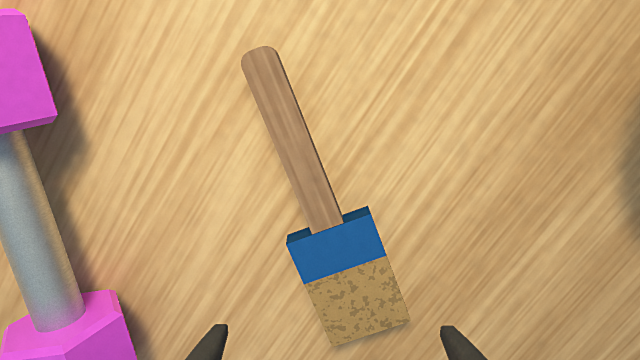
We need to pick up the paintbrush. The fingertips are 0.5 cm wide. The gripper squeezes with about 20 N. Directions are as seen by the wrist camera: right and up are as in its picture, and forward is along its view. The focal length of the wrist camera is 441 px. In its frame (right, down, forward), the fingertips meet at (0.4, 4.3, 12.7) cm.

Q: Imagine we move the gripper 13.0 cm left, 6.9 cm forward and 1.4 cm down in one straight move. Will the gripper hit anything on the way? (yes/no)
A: no
